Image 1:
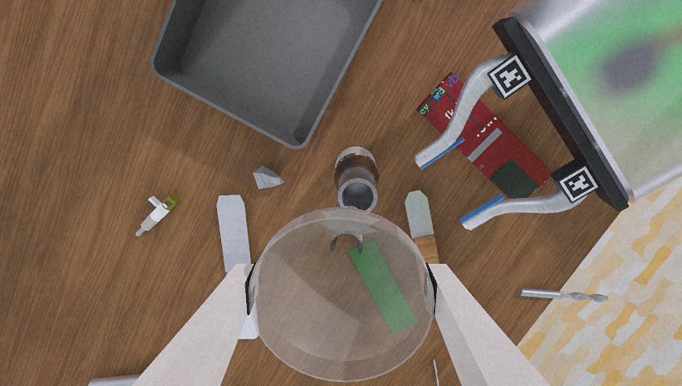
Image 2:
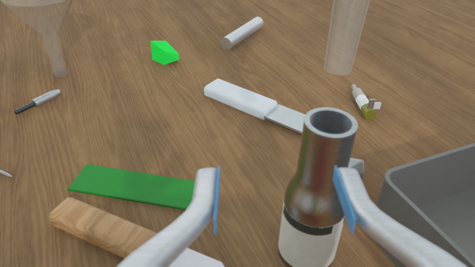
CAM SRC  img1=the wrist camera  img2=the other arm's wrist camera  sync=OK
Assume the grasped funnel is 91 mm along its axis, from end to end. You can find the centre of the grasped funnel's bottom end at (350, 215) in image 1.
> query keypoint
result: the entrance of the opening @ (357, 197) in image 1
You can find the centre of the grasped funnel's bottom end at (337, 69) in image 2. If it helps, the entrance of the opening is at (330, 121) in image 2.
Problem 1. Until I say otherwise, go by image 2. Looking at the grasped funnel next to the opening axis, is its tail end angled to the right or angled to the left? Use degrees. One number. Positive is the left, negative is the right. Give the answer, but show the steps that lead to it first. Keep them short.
Tip at (337, 69)
20 mm back along its center line: (346, 24)
If it were straight, that would be at (345, 25)
The difference has a component of 0.8 px to the right
At about 2.5 px/mm, that's 0.8 / 2.5 = 0.3 mm
Its tail end leans asin(0.3 / 20) = 1° that way, so its tip points to the left
So: -1
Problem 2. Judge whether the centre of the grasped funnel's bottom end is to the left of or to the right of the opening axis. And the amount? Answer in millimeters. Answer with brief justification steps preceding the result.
Tip at (337, 69), opening at (330, 121)
Gap along the axis ≈ 24.0 mm
Pushed straight in, it lands at (328, 114)
Its miss has a component of 3.2 px to the left
Scale that way ≈ 2.19 px/mm
Offset = 3.2 / 2.19 = 1.5 mm
So: 1.5 mm left
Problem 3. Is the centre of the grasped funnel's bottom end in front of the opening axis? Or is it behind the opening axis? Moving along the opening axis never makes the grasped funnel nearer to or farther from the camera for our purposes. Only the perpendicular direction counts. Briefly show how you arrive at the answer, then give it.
Image 2: tip at (337, 69), opening at (330, 121)
Image 1: tip at (350, 215), opening at (357, 197)
Let g be the gap along the axis, d the offset away from image 2's camera, and s the offset to the right in image 2
s ≈ -1.5 mm
In image 2 it looks 23.1 mm out along the axis: 0.83 g + 0.55 d = 23.1
In image 1 it looks -4.9 mm across the axis (right is positive): -0.95 d - 0.31 s = -4.9
Solving: g = 24.1 mm, d = 5.6 mm
So: Behind
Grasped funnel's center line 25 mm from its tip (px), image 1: (348, 232)
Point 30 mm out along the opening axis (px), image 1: (358, 213)
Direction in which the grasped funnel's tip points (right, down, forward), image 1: [0.06, -0.28, 0.96]
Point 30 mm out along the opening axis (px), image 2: (342, 62)
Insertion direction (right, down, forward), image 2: [-0.02, 0.80, 0.60]
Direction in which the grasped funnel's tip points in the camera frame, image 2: [-0.05, 0.82, 0.57]
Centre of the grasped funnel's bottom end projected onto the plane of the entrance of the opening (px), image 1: (350, 202)
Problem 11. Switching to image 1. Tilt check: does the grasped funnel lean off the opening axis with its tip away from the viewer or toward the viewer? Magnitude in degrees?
0°
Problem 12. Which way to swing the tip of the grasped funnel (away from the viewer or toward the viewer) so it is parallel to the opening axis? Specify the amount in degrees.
0°
